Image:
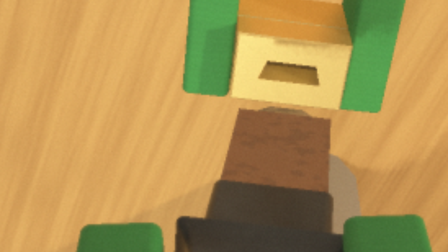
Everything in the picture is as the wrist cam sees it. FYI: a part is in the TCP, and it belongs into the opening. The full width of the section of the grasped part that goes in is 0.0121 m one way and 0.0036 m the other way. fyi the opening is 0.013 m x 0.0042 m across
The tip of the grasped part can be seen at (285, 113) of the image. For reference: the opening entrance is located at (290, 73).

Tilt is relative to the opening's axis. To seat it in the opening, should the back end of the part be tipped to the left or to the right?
right
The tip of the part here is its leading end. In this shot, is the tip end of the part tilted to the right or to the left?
It's tilted to the right.
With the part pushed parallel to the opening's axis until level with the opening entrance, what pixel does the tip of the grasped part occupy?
(279, 55)
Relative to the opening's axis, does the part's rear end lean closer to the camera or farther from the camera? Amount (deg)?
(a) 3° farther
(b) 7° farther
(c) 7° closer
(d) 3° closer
c
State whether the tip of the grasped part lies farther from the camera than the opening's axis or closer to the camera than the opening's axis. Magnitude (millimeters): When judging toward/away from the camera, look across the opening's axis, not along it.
closer, 4.0 mm
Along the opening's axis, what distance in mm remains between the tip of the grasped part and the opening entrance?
25.3 mm
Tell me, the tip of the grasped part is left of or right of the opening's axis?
left
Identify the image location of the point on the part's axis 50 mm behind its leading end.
(265, 246)
